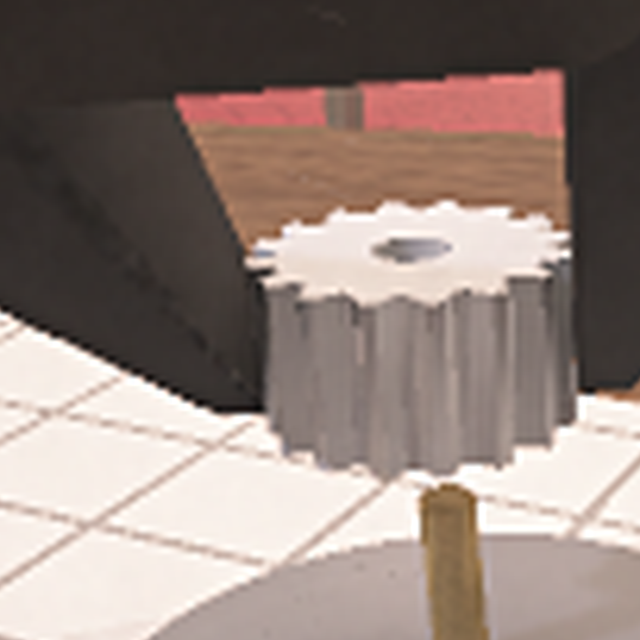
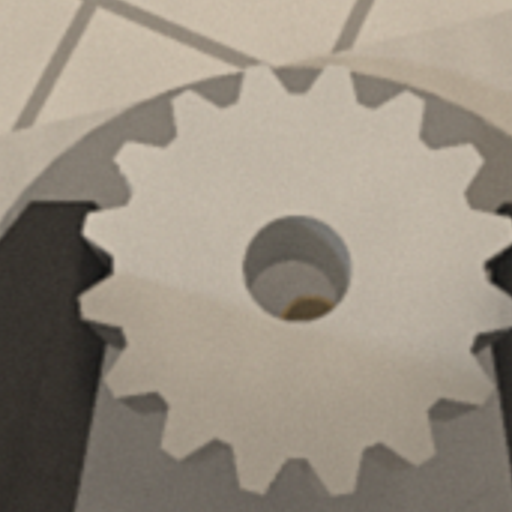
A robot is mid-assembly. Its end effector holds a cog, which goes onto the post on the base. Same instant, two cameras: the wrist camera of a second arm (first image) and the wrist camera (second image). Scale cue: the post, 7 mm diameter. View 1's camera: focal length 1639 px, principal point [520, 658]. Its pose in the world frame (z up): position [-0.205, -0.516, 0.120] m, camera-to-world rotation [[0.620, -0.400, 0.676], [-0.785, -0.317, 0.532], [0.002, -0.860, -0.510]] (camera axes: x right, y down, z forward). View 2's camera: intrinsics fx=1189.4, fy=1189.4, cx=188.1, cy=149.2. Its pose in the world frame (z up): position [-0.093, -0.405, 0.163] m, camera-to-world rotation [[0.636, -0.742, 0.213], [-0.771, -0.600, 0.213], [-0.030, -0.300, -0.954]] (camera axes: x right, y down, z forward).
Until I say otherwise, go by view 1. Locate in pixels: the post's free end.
[445, 494]
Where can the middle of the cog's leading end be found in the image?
[422, 415]
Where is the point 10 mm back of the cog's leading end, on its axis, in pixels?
[416, 331]
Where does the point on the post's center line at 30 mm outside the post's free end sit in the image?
[420, 244]
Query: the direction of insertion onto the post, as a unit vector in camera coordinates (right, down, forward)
[0.07, 0.85, 0.52]
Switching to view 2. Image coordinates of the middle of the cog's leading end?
[292, 306]
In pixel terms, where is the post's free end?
[311, 326]
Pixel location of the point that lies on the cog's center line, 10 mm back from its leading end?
[294, 288]
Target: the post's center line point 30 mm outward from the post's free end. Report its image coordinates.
[310, 273]
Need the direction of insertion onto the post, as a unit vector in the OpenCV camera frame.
[0.10, 0.28, 0.95]
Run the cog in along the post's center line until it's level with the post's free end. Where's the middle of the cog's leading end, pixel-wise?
[293, 321]
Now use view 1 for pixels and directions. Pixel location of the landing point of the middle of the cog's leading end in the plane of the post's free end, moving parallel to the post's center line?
[430, 493]
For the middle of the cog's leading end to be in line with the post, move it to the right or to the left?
right
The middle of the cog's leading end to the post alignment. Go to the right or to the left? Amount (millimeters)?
1.7 mm right
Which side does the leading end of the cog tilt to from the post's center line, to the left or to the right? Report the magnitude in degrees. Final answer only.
2.2 degrees left
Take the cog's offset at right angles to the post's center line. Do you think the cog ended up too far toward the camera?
No
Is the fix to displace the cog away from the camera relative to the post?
No
